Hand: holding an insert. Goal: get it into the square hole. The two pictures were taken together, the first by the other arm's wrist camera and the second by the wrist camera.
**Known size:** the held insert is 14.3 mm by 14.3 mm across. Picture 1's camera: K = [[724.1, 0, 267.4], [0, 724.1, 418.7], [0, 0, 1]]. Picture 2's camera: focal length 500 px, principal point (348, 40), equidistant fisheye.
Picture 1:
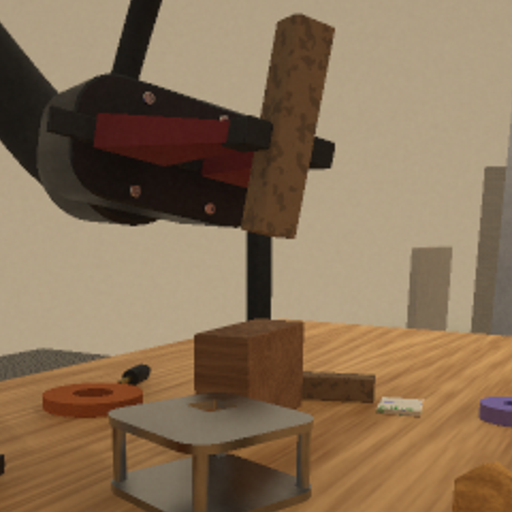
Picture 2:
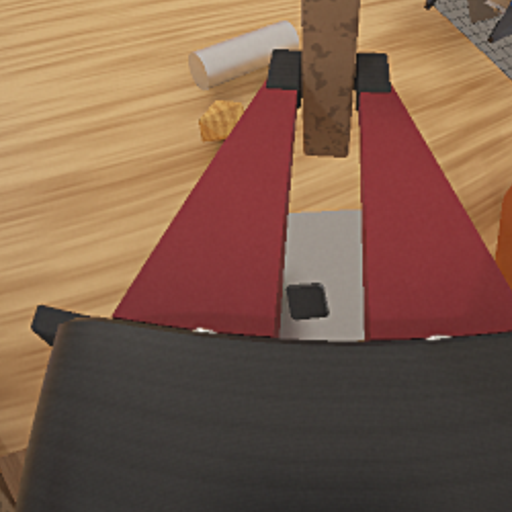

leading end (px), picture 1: (267, 234)
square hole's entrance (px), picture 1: (212, 405)
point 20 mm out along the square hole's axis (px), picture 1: (212, 353)
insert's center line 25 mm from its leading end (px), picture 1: (282, 155)
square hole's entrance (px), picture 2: (307, 301)
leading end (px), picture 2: (327, 139)
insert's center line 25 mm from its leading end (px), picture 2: (328, 81)
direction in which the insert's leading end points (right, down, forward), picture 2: [-0.05, 0.80, 0.59]
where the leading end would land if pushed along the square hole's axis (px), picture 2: (296, 234)
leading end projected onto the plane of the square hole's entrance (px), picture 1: (264, 421)
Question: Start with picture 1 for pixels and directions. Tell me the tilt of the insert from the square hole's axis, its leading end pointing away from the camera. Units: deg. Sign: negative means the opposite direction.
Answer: -3
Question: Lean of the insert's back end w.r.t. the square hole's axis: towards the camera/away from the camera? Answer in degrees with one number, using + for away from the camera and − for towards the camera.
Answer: 3
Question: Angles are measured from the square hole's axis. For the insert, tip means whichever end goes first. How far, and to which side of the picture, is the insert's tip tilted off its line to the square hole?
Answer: 10° to the left
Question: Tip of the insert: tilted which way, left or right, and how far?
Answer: 10° to the left
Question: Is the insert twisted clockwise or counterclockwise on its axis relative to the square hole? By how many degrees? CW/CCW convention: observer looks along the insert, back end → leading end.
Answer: 15° clockwise
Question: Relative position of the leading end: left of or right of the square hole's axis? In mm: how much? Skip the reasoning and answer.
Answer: 19.1 mm right
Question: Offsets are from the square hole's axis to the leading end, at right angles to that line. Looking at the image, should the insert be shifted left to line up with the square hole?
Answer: Yes
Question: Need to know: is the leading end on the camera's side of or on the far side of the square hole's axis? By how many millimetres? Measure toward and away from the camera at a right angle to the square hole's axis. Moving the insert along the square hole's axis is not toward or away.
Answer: 23.8 mm to the camera's side
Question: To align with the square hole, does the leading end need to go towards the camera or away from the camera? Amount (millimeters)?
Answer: 23.8 mm away
